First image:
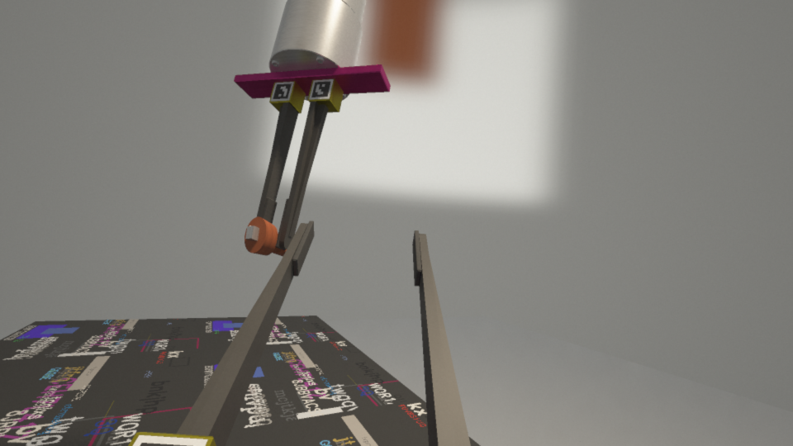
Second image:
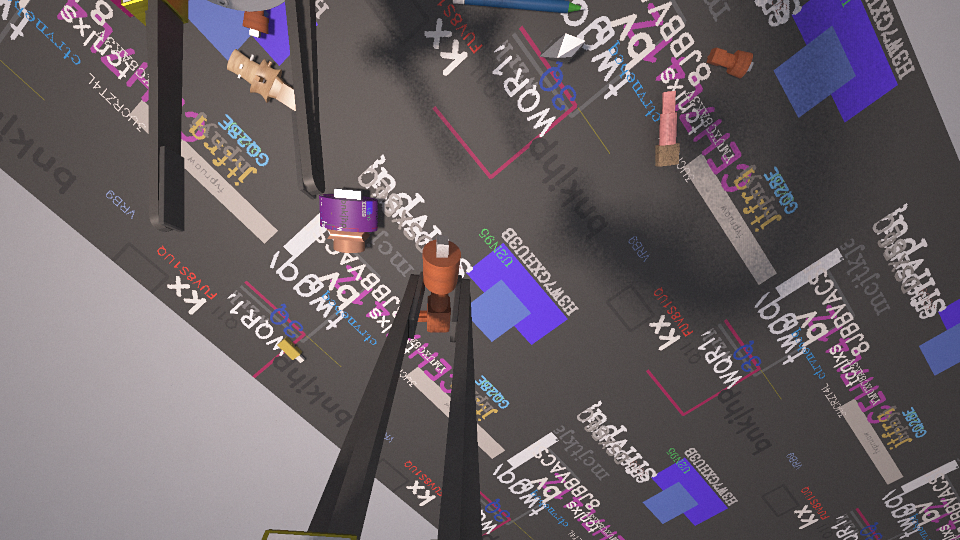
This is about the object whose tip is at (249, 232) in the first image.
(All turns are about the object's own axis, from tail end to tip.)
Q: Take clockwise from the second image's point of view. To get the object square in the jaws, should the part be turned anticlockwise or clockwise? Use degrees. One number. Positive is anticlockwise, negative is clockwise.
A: -7

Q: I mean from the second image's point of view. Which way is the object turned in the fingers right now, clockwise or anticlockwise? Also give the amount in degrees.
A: anticlockwise, 7°

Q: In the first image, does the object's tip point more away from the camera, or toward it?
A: toward
